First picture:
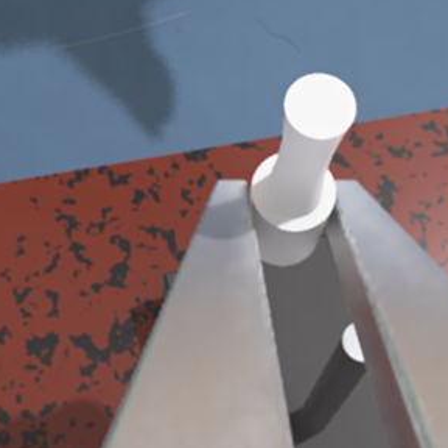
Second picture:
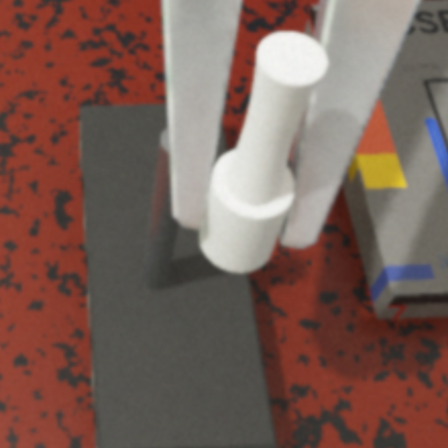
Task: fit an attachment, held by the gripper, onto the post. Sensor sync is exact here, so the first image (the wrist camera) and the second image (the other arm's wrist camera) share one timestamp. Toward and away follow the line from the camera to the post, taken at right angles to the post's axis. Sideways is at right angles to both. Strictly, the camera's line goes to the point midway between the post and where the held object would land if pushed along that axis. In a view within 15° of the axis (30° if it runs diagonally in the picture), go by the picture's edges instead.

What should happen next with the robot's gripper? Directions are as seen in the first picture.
Swing the attachment's rear end 2 degrees away from the viewer, pivoting on its leading end. Shift the attachment 20 mm to the right and 12 mm toward the viewer. Then slide it straight on.
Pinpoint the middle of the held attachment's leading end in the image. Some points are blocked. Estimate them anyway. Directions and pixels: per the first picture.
[281, 229]
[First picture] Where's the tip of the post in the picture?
[363, 341]
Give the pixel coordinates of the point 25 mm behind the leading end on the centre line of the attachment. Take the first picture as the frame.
[297, 178]
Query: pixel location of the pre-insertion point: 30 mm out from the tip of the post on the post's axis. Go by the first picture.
[398, 286]
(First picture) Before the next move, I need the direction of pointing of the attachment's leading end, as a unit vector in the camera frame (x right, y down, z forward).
[0.00, 0.36, 0.93]
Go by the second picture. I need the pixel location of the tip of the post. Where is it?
[177, 140]
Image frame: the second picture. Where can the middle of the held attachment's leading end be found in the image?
[235, 239]
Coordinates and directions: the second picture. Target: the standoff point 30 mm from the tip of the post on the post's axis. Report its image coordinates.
[193, 46]
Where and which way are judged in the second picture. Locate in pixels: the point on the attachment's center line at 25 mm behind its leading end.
[259, 163]
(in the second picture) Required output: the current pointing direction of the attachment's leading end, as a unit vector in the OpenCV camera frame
[0.01, 0.63, 0.77]
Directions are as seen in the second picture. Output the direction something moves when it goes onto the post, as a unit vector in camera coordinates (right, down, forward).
[0.02, 0.60, 0.80]
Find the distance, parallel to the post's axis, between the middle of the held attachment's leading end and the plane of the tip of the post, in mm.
1 mm
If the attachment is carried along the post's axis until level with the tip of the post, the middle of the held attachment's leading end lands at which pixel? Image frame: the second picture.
[234, 242]
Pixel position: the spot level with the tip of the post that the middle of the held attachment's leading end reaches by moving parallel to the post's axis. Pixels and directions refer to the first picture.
[280, 232]
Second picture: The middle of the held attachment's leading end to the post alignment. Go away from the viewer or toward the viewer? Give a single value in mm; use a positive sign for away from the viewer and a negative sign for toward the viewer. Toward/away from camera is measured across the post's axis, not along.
18
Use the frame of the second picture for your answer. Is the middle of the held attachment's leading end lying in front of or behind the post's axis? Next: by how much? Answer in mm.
In front, 18 mm
